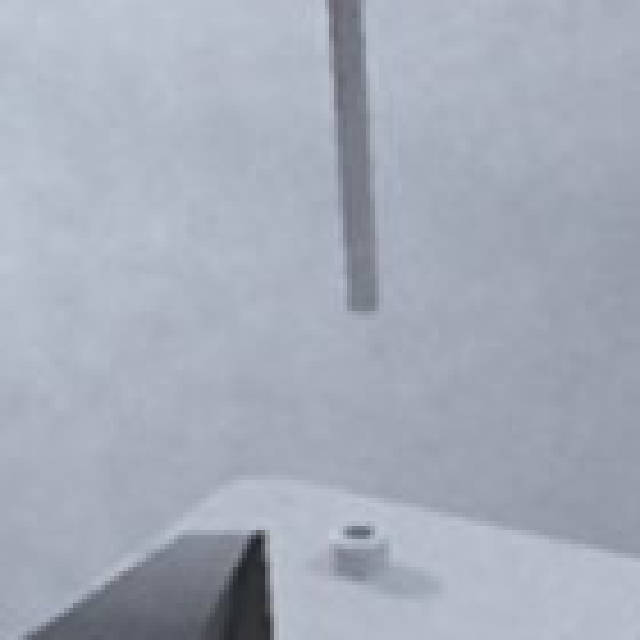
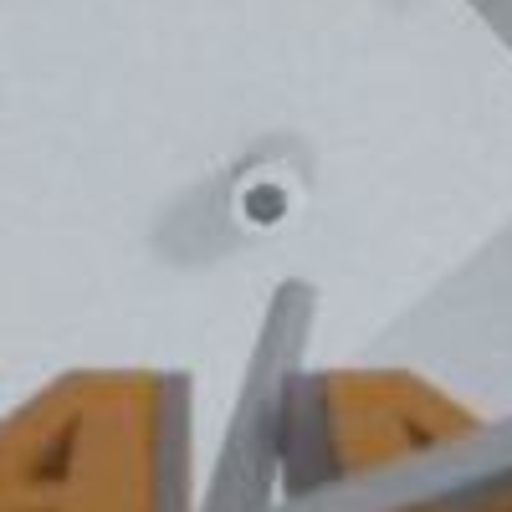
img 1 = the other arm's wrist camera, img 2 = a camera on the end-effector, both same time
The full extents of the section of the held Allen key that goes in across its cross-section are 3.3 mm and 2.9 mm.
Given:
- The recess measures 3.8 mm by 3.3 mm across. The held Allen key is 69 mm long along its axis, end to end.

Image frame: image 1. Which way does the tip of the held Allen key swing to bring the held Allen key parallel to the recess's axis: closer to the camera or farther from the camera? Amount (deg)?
Closer, 7 degrees
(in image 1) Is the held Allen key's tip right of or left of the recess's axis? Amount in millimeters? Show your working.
Tip at (364, 307), recess at (359, 532)
Gap along the axis ≈ 24.7 mm
Pushed straight in, it lands at (363, 525)
Its miss has a component of 4.1 px right
Scale that way ≈ 9.37 px/mm
Offset = 4.1 / 9.37 = 0.4 mm
Answer: Right, 0.4 mm
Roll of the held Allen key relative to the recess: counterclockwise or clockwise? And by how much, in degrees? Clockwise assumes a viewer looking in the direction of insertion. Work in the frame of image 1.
Can't tell exactly from this view: probably between 43 degrees clockwise and 13 degrees clockwise. I'd look again from closer, or from another side.
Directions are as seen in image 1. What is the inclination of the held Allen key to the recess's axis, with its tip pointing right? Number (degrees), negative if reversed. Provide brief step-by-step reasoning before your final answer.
Tip at (364, 307)
30 mm back along its center line: (346, 17)
If it were straight, that would be at (365, 6)
The difference has a component of 19.2 px left
At about 10.73 px/mm, that's 19.2 / 10.73 = 1.8 mm
Its rear end leans asin(1.8 / 30) = 3° that way, so its tip points right
Answer: 3
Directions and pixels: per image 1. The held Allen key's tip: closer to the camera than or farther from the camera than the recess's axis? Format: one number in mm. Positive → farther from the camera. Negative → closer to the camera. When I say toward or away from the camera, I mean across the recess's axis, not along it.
1.8
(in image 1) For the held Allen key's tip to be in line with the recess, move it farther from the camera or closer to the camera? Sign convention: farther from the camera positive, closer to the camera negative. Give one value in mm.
-1.8
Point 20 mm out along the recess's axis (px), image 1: (359, 357)
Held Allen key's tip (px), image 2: (295, 298)
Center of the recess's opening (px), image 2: (264, 203)
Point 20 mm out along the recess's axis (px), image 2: (271, 266)
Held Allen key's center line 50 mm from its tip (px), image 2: (246, 469)
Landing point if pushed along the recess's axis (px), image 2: (283, 216)
